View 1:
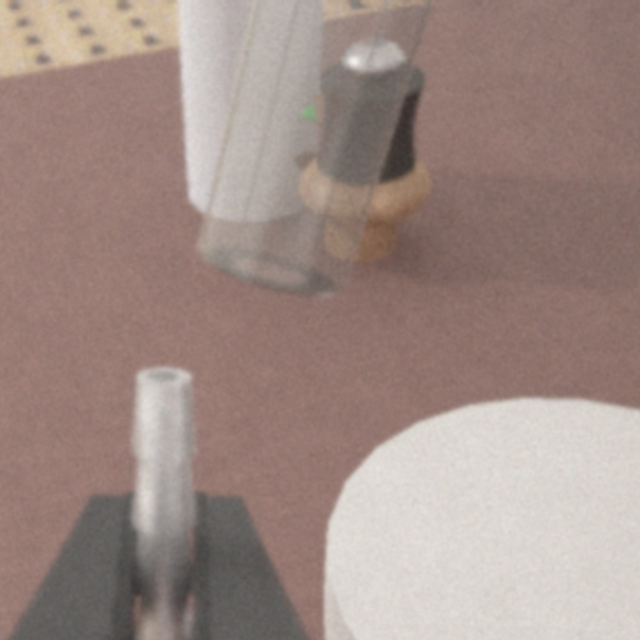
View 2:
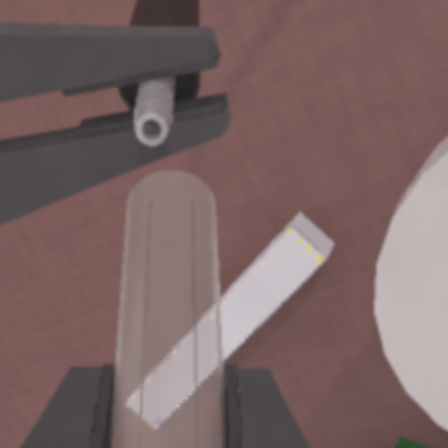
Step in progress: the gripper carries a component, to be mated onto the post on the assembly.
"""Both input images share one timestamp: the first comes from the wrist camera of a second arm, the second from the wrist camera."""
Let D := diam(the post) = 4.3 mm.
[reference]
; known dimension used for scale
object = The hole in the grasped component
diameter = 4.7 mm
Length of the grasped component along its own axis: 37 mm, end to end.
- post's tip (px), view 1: (164, 376)
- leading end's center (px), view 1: (270, 270)
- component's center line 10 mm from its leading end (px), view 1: (317, 94)
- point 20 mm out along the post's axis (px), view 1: (164, 15)
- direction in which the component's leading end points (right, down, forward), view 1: [-0.22, 0.85, 0.49]
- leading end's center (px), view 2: (171, 207)
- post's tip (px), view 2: (151, 129)
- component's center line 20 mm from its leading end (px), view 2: (169, 337)
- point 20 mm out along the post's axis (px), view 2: (142, 198)
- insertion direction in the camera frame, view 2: [0.01, -0.57, 0.82]
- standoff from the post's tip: 6.4 mm
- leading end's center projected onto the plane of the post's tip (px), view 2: (172, 186)
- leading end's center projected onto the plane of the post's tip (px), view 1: (264, 373)
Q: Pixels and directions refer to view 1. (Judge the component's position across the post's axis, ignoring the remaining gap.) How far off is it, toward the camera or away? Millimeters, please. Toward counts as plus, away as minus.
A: -1.1 mm
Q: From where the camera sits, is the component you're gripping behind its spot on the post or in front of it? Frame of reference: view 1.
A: Behind
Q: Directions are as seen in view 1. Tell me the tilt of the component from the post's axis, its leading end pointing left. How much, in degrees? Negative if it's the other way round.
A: 12
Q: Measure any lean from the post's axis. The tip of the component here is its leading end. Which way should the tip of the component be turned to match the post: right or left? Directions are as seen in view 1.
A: Right
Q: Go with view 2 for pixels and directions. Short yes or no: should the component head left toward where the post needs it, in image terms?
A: Yes
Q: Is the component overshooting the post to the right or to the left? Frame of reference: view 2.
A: right
